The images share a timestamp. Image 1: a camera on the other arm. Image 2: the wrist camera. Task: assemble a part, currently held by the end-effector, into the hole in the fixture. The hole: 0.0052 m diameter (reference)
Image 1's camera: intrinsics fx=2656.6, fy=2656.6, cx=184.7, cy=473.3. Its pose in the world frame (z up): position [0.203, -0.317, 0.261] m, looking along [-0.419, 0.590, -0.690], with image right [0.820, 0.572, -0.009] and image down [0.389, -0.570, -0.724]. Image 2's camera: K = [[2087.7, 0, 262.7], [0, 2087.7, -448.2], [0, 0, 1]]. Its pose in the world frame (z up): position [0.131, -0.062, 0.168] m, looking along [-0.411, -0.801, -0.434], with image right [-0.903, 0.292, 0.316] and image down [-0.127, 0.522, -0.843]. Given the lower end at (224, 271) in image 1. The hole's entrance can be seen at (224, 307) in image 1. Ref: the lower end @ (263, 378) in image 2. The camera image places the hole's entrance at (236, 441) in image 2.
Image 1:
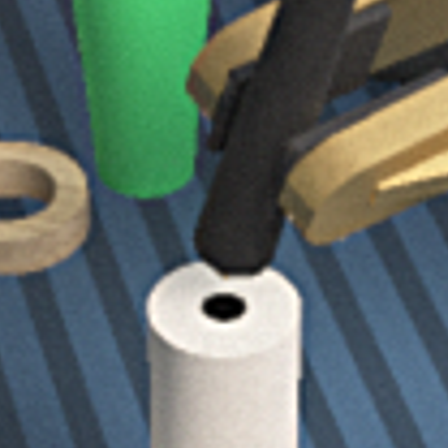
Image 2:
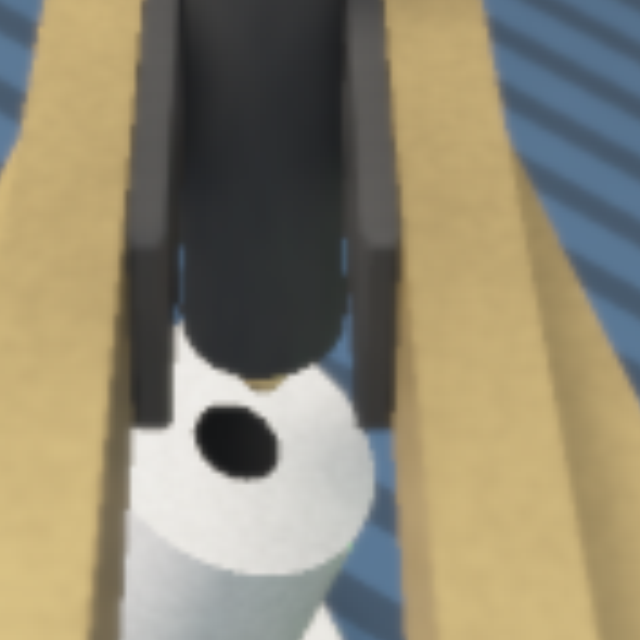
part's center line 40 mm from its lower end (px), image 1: (308, 29)
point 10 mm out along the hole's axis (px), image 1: (224, 235)
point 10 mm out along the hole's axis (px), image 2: (293, 321)
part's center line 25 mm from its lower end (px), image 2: (263, 31)
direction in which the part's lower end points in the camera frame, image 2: [0.00, 0.89, 0.46]
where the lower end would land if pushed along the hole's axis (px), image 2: (234, 439)
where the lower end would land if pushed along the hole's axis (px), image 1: (224, 308)
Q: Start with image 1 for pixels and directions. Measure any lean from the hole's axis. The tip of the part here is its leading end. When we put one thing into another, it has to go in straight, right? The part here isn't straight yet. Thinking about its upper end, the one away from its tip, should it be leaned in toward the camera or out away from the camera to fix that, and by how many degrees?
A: Out away from the camera, 15 degrees.
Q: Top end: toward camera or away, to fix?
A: away
